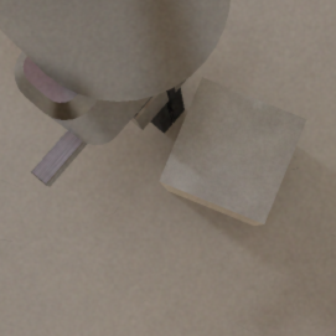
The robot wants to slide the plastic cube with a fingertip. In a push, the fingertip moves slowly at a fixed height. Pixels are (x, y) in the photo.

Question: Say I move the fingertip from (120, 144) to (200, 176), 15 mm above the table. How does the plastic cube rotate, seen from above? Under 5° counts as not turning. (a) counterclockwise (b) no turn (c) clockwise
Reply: a
